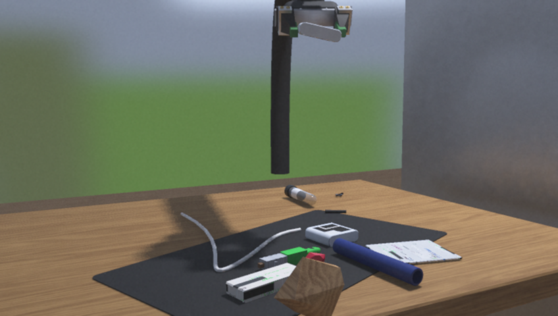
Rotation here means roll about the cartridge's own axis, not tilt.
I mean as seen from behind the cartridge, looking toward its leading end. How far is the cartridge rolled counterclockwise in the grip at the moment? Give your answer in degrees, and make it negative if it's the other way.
12.9
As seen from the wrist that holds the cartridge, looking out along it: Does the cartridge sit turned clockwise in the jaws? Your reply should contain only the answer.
No
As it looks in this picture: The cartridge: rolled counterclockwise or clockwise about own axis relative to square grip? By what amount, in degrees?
12.9° clockwise
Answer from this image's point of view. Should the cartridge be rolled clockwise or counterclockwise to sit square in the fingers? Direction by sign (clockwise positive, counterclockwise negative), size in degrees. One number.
-12.9
